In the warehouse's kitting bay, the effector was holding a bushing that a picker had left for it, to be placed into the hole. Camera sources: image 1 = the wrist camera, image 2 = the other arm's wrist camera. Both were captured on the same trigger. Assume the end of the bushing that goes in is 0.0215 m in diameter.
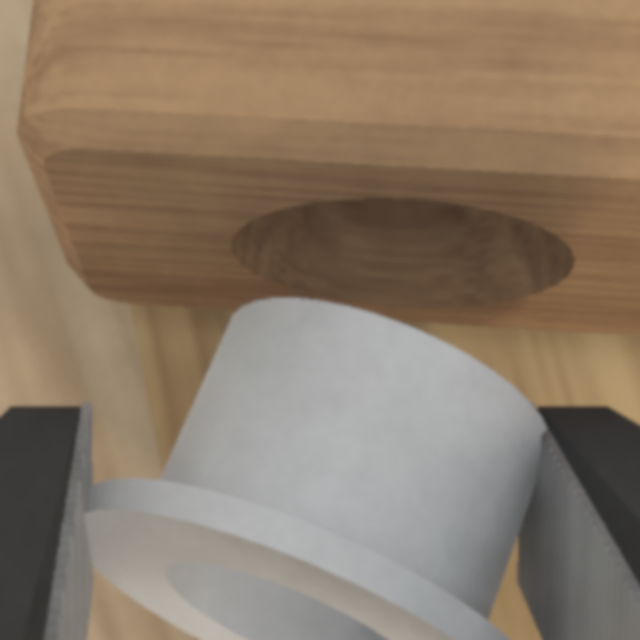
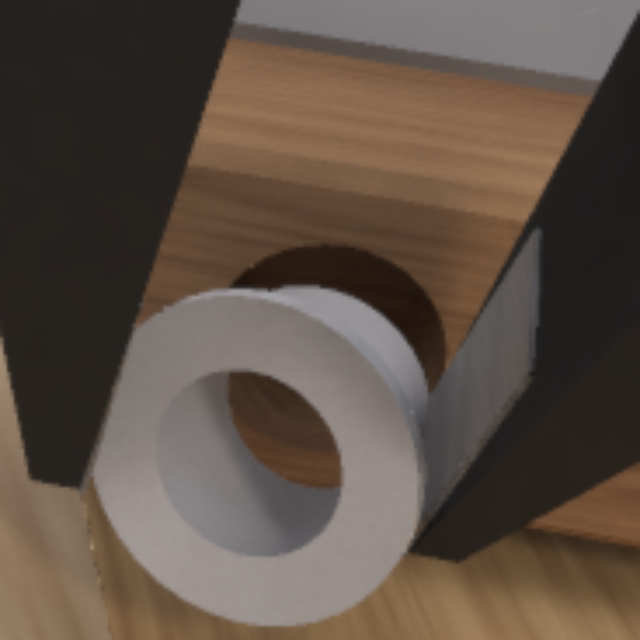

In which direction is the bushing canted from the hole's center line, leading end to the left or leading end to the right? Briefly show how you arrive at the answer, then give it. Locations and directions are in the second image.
Leading end at (313, 402)
10 mm back along its center line: (274, 439)
If it were straight, that would be at (306, 461)
The difference has a component of 35.0 px to the left
At about 11.85 px/mm, that's 35.0 / 11.85 = 3.0 mm
Its tail end leans asin(3.0 / 10) = 17° that way, so its leading end points to the right
So: right

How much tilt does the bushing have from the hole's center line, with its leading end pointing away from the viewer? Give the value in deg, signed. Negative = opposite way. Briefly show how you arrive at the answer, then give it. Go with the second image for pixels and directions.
Leading end at (313, 402)
10 mm back along its center line: (274, 439)
If it were straight, that would be at (306, 461)
The difference has a component of 14.8 px toward the viewer
At about 10.02 px/mm, that's 14.8 / 10.02 = 1.5 mm
Its tail end leans asin(1.5 / 10) = 9° that way, so its leading end points away from the viewer
So: 9
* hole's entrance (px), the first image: (400, 257)
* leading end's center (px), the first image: (385, 388)
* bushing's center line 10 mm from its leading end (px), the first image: (329, 530)
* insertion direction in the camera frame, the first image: [0.08, -0.93, 0.37]
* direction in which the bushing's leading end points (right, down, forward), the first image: [0.39, -0.81, 0.43]
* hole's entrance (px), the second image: (325, 351)
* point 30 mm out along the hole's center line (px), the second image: (307, 531)
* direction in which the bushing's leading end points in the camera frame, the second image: [0.44, -0.30, 0.84]
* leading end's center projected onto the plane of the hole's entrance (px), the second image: (317, 356)
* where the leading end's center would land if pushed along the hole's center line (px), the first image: (391, 260)

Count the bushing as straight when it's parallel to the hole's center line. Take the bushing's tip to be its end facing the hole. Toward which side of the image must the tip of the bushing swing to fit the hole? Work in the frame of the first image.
Left
